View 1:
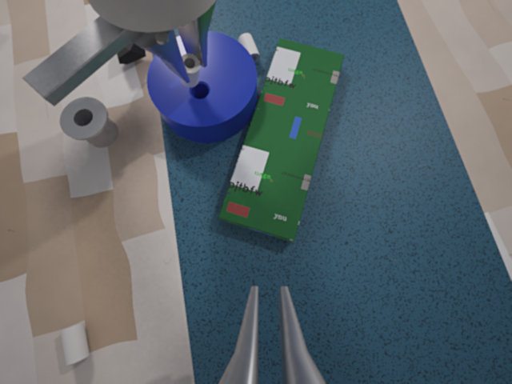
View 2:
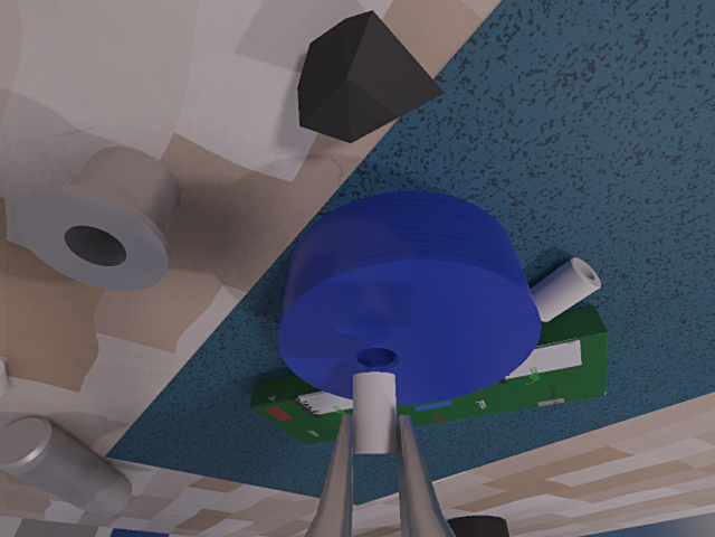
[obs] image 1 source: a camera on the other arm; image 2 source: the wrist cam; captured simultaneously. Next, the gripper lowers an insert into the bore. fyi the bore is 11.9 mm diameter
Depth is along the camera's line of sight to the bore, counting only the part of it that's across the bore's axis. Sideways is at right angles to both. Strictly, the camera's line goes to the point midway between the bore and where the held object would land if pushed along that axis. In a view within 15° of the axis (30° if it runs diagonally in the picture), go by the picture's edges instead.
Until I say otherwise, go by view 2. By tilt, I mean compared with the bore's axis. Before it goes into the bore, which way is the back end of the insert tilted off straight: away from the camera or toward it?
The back end is tilted 19° away from the camera.

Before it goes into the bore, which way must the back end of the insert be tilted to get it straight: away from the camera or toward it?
The back end must be tilted 19° toward the camera.

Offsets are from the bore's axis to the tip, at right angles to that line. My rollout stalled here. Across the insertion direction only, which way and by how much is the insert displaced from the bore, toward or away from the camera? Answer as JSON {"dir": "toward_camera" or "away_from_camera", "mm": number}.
{"dir": "toward_camera", "mm": 5.7}

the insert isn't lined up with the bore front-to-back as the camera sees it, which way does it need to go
back, away from the camera

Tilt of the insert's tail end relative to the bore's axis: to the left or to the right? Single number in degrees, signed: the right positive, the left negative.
0

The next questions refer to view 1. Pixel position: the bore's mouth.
(199, 90)

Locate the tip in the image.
(189, 78)

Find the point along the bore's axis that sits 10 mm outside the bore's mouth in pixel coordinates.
(196, 80)

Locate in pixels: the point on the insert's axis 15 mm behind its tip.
(189, 67)

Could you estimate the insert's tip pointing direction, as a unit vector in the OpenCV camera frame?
[-0.25, 0.02, 0.97]

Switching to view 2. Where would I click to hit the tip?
(373, 375)

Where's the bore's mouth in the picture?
(376, 360)

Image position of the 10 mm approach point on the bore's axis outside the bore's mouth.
(377, 391)

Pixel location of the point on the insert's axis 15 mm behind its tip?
(375, 434)

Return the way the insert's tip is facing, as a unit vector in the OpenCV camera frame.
[0.00, -0.91, 0.41]

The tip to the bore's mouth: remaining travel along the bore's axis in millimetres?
8.1 mm

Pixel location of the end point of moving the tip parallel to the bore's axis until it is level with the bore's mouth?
(373, 350)

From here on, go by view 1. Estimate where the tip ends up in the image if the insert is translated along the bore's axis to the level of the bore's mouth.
(192, 86)

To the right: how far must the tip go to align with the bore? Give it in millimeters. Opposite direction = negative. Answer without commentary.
3.6

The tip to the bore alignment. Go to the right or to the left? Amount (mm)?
right, 3.6 mm
